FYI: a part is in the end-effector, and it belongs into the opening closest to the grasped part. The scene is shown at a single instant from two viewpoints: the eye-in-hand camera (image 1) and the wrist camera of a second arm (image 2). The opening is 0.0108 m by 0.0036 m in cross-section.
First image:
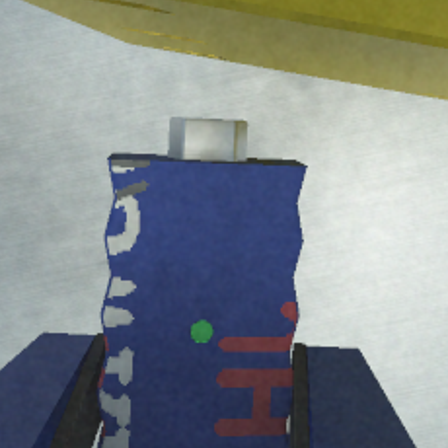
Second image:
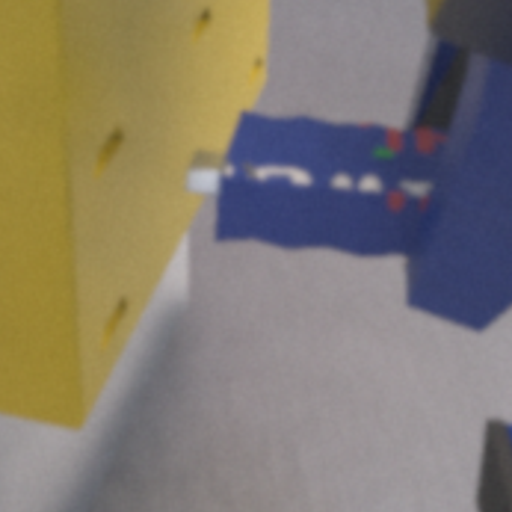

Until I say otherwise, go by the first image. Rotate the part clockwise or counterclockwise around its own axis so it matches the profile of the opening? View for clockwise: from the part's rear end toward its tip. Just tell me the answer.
Counterclockwise
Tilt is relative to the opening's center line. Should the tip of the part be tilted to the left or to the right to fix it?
The tip should be tilted to the right.
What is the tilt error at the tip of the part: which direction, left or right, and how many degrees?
Left, 7°
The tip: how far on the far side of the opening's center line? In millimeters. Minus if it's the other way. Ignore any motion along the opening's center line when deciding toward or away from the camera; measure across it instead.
4
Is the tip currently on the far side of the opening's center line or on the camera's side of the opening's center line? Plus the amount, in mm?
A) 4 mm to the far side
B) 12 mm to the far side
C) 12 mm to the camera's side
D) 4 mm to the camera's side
A
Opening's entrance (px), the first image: (163, 35)
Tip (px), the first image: (209, 118)
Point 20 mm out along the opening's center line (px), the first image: (134, 201)
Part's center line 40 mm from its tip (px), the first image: (194, 433)
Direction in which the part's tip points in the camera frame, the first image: [0.05, -1.00, -0.02]
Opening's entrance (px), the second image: (109, 148)
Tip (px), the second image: (191, 167)
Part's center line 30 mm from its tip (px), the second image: (414, 190)
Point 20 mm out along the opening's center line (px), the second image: (261, 174)
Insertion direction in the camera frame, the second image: [-0.97, -0.15, 0.17]
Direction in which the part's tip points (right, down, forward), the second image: [-0.99, -0.10, 0.06]
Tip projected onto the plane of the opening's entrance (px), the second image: (128, 156)
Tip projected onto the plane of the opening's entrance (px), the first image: (222, 48)
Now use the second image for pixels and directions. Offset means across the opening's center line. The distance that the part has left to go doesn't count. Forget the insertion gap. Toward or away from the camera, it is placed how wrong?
Too far away from the camera
